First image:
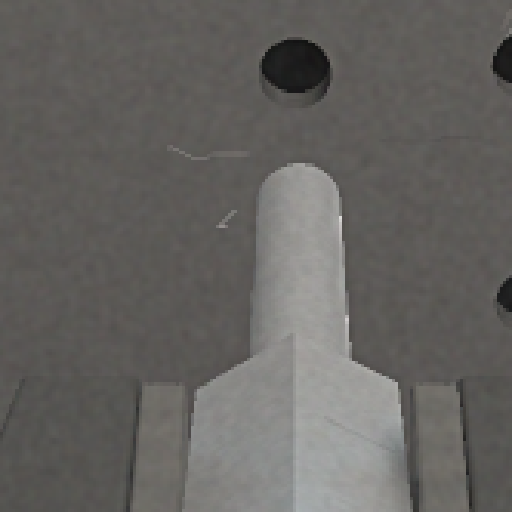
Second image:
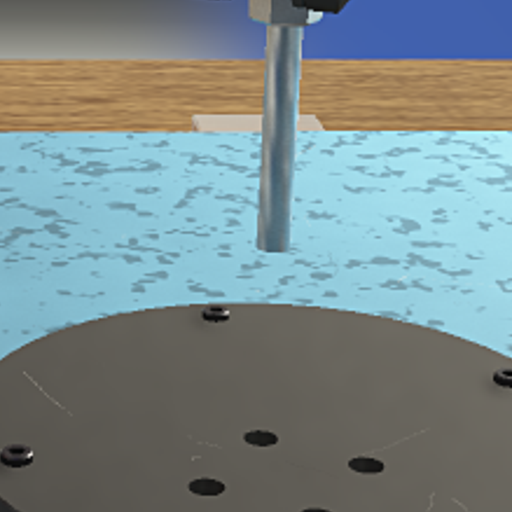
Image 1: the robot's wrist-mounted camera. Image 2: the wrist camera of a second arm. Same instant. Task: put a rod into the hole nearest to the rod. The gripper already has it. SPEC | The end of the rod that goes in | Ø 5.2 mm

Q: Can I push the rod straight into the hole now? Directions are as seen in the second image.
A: Yes. It's lined up and straight, so slide it straight in.

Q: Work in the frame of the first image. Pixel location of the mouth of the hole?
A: [295, 74]

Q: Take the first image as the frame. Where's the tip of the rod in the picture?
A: [299, 203]

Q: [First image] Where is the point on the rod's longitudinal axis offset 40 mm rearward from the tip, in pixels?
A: [299, 481]

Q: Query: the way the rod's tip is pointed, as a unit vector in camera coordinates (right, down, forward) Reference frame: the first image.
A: [0.00, -0.27, 0.96]

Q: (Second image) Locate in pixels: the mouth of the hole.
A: [260, 438]

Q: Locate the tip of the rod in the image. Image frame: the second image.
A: [273, 247]

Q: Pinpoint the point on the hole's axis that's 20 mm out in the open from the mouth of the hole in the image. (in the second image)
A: [267, 324]

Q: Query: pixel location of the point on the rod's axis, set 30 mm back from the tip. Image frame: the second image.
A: [283, 55]

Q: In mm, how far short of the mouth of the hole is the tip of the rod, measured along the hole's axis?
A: 33 mm

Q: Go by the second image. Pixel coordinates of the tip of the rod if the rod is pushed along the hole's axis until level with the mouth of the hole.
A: [261, 438]

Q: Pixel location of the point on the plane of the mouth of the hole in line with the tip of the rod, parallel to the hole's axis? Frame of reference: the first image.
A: [297, 73]
